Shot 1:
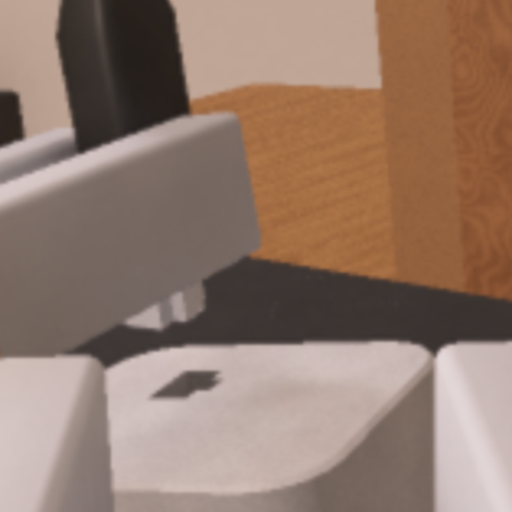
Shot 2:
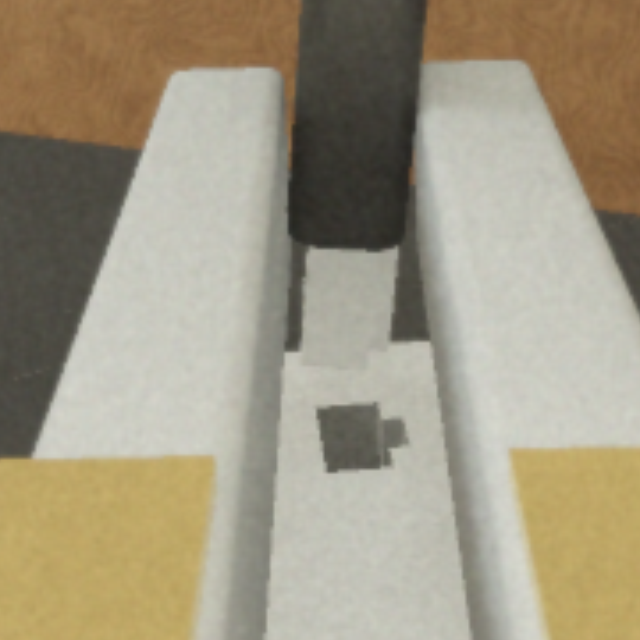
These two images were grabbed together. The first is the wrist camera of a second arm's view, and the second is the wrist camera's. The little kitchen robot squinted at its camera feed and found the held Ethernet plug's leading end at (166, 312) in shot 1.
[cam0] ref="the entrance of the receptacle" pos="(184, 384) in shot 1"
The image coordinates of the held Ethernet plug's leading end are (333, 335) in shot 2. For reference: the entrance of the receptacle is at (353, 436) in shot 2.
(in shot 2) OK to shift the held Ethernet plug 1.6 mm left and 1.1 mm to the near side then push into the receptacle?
Not yet. That move goes the wrong way. Swing the held Ethernet plug's rear end 6 deg left and 5 deg to the far side, pivoting on its tip. Turn it 6 deg counterclockwise, as seen from its rear end. Shift the held Ethernet plug 1.6 mm right and 1.1 mm to the near side. Then push it straight in.
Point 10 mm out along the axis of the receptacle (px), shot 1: (172, 322)
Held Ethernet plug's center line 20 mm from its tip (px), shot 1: (144, 187)
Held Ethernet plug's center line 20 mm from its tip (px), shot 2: (348, 162)
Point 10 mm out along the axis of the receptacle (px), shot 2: (350, 350)
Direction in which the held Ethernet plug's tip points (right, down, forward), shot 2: [-0.06, 0.93, 0.35]
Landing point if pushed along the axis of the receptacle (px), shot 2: (337, 430)
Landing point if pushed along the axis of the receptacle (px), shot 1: (180, 382)
